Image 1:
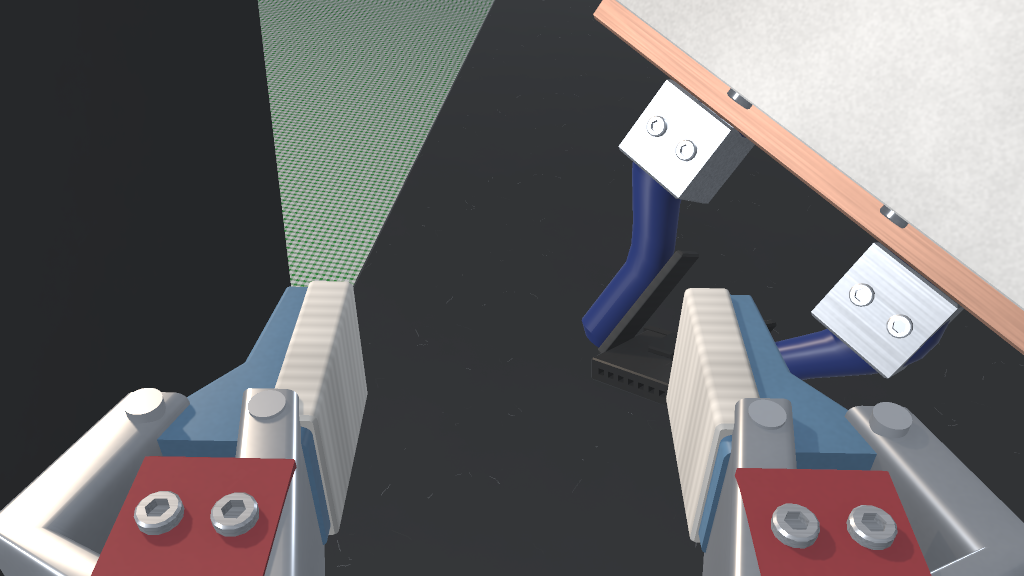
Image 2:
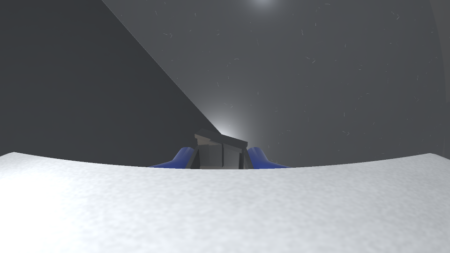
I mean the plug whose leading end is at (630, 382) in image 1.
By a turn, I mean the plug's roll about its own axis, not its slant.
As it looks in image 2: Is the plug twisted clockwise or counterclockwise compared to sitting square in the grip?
clockwise
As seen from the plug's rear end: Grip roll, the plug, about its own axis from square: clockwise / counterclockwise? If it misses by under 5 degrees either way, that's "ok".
clockwise
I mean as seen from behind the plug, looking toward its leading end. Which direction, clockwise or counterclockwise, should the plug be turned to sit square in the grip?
counterclockwise
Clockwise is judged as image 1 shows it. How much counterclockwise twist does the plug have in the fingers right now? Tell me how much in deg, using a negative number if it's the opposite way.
30
